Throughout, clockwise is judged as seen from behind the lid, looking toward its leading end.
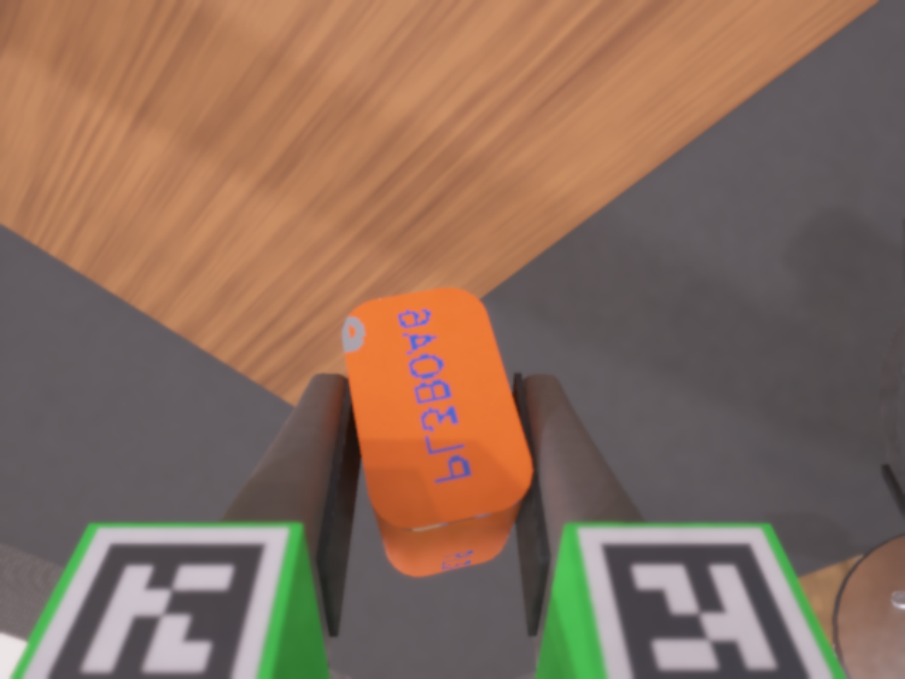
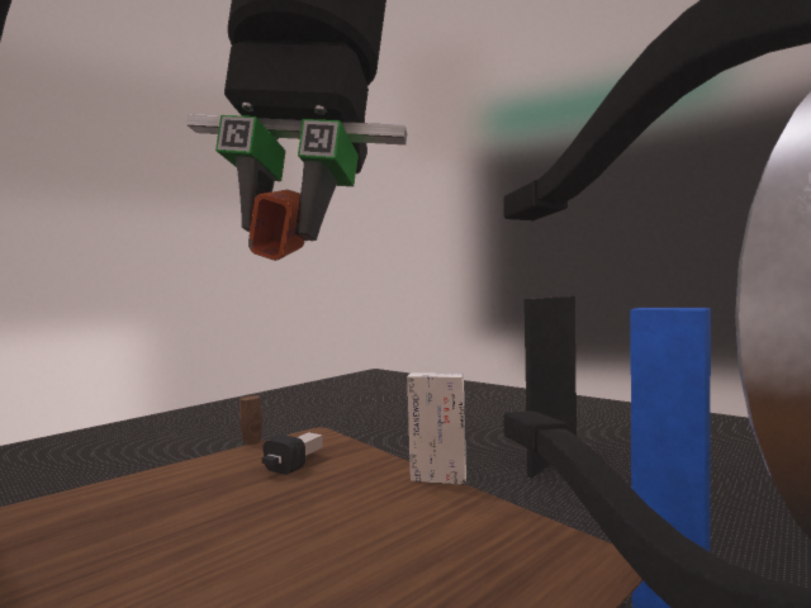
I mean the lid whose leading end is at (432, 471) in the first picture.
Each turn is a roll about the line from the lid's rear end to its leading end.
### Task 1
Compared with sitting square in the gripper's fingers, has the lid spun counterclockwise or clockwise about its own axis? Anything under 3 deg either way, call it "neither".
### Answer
Counterclockwise
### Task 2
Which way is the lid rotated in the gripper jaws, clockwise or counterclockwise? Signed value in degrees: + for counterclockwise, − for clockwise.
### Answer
13
